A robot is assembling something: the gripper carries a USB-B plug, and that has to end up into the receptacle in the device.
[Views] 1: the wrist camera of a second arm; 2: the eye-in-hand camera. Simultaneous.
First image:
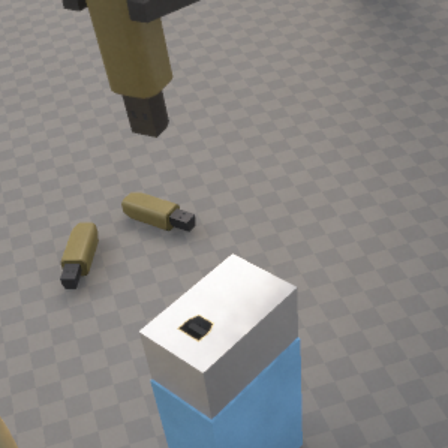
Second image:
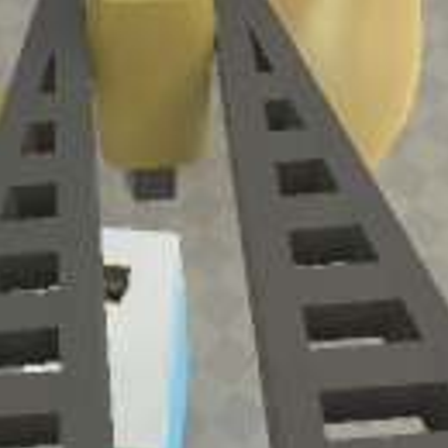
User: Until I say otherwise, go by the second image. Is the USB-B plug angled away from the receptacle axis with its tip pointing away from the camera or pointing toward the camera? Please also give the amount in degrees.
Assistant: 1 degree toward

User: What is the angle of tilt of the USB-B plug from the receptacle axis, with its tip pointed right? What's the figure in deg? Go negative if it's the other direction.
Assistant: -2

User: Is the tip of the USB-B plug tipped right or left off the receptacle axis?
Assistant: Left

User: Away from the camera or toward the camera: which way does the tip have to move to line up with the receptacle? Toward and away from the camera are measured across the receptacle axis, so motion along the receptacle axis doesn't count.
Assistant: Away

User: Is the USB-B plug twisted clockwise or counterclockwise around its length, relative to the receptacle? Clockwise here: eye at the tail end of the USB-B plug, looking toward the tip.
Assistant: Counterclockwise
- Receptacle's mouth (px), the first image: (197, 327)
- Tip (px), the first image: (152, 128)
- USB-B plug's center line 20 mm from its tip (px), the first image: (134, 53)
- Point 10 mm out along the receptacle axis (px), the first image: (193, 303)
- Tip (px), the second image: (152, 178)
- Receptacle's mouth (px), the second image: (107, 283)
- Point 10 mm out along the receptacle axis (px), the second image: (102, 263)
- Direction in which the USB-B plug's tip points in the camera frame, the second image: [0.05, 0.58, 0.82]
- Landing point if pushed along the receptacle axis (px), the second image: (167, 326)
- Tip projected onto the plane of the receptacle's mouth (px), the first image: (184, 295)
